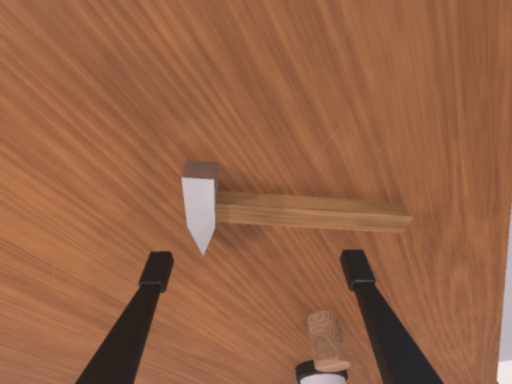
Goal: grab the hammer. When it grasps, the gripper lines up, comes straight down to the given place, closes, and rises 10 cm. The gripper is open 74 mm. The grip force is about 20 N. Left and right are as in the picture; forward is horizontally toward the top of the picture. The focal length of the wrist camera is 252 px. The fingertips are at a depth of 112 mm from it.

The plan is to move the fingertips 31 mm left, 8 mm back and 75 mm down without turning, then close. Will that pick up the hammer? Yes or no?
Yes

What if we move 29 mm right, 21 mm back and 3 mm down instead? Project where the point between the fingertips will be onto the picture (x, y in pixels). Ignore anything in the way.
[314, 275]

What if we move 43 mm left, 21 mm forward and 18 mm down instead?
[160, 193]
